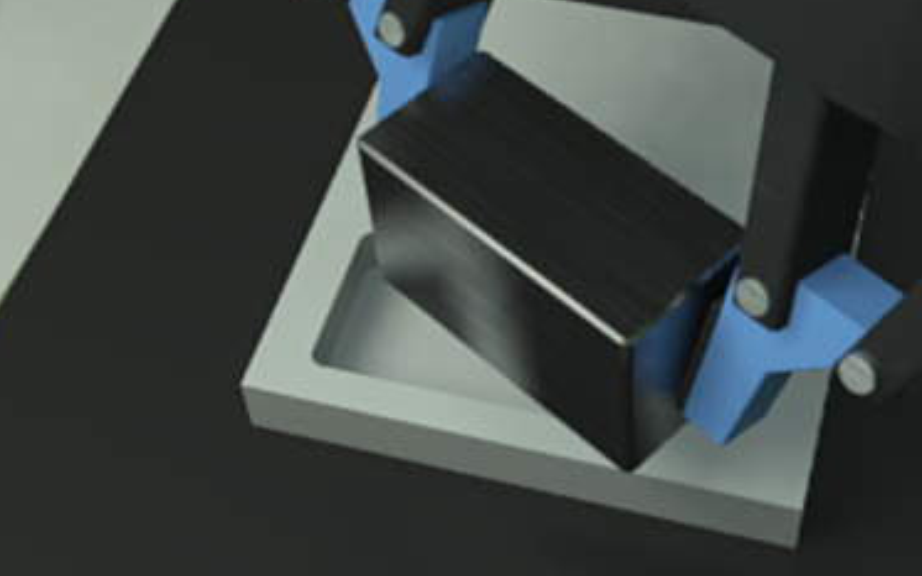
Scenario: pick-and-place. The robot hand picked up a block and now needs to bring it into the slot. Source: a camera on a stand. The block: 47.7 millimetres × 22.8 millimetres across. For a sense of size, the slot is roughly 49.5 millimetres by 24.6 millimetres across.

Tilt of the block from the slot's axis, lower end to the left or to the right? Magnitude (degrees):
1° right

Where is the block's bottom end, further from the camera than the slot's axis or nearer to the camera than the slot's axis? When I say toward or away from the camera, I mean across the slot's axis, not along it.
Nearer

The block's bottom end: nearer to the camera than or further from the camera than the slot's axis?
Nearer

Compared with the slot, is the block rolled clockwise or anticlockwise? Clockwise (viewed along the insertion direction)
Clockwise
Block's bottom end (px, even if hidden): [557, 321]
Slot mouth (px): [500, 328]
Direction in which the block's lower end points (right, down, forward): [0.05, 0.65, 0.76]
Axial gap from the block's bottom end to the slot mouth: 10 mm
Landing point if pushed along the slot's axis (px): [558, 362]
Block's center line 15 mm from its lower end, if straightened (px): [554, 254]
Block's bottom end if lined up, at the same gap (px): [496, 287]
